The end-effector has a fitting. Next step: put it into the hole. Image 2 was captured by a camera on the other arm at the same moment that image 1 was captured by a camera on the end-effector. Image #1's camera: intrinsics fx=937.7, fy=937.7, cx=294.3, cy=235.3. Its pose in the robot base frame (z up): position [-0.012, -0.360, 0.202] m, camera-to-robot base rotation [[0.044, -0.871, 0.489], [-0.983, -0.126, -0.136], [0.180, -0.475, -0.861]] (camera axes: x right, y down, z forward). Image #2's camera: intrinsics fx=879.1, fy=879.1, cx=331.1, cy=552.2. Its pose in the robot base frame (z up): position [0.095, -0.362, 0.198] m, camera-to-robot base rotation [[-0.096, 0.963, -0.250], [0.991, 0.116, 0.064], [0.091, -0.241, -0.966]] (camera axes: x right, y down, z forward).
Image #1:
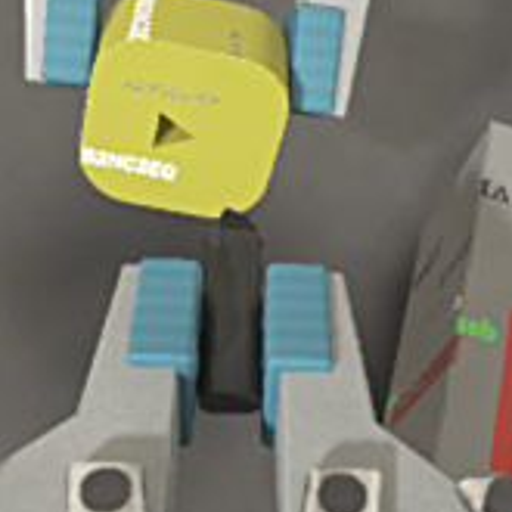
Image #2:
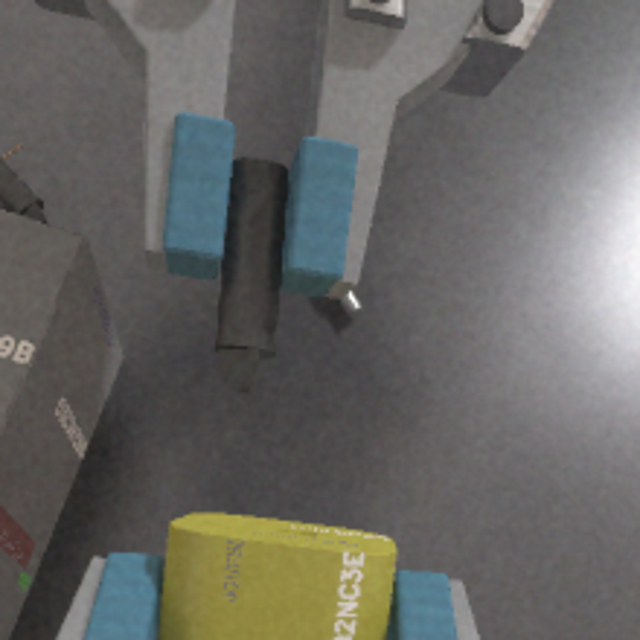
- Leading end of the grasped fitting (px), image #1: [232, 214]
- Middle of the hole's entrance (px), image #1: [169, 132]
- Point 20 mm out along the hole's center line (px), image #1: [156, 220]
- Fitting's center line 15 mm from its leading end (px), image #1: [231, 307]
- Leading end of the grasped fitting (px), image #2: [242, 390]
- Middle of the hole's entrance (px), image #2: [302, 532]
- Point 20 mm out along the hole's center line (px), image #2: [321, 374]
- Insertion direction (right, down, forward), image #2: [-0.12, 0.99, 0.12]
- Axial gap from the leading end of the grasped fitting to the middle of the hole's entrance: 16.7 mm
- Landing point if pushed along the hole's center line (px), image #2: [227, 524]
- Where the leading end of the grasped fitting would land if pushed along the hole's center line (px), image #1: [235, 142]
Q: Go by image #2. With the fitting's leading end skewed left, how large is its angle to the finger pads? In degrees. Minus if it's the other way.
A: -1
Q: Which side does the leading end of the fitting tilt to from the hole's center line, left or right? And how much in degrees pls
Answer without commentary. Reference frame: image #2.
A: Right, 2°
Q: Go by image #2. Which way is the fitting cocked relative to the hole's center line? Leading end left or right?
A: Right
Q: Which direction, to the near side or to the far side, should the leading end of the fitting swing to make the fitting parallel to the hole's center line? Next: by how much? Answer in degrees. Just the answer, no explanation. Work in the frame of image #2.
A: Far side, 9°
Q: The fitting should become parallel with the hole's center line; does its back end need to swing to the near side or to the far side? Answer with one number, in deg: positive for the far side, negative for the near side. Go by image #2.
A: -9
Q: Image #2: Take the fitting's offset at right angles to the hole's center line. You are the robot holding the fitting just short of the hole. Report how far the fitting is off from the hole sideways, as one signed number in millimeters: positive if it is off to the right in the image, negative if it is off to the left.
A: -9.6 mm
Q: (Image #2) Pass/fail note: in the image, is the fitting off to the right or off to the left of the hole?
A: Off to the left
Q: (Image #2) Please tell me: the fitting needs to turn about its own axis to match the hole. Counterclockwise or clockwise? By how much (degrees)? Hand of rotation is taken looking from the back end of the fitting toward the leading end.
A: Clockwise, 11°
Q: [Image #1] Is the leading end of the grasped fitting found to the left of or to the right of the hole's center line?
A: Right
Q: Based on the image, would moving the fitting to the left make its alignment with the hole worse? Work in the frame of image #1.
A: No
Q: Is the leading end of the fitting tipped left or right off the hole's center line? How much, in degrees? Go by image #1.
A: Left, 2°
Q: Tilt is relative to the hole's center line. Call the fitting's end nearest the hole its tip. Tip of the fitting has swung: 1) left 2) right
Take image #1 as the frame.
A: 1
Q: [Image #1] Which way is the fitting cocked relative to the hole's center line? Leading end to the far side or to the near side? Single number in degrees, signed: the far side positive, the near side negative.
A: -9
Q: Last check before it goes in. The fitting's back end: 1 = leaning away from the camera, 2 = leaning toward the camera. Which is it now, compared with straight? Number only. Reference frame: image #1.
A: 1
